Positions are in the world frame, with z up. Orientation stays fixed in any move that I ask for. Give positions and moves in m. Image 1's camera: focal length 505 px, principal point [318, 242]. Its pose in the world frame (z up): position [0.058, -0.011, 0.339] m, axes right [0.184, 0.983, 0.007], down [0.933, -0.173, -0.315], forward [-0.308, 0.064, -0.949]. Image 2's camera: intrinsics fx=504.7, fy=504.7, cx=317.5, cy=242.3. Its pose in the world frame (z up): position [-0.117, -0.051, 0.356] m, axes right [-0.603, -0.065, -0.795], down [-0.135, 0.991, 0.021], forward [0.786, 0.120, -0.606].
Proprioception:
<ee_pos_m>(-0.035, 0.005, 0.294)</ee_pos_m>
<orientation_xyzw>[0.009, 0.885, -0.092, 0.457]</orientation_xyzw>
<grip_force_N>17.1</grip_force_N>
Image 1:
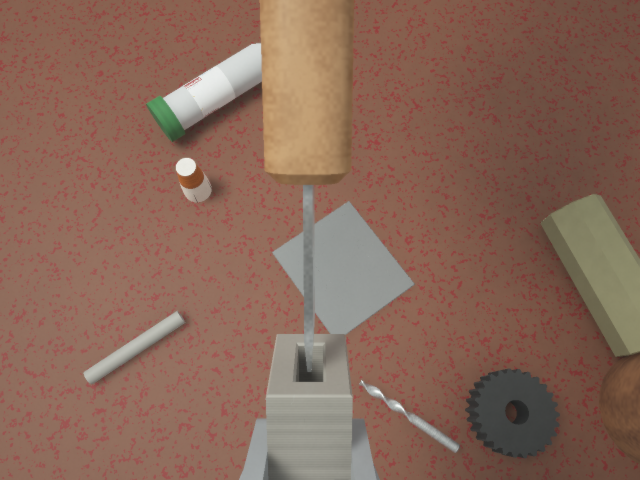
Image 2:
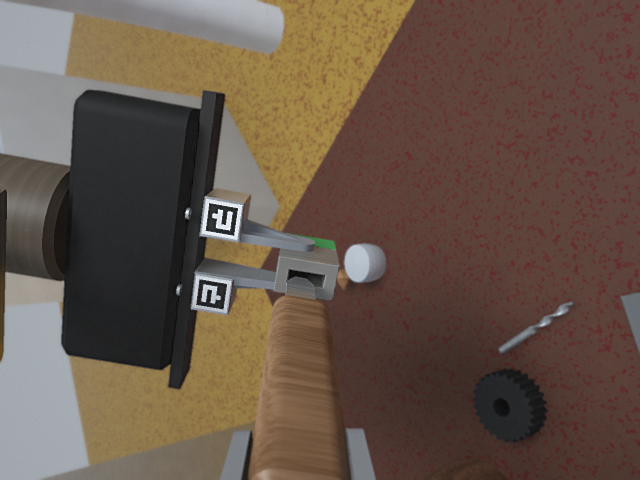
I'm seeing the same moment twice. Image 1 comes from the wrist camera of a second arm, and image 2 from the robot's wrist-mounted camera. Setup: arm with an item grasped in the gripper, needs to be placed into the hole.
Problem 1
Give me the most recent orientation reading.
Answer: [0.009, 0.885, -0.092, 0.457]
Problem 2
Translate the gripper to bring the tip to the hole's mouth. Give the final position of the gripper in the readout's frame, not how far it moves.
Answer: (-0.036, 0.005, 0.292)
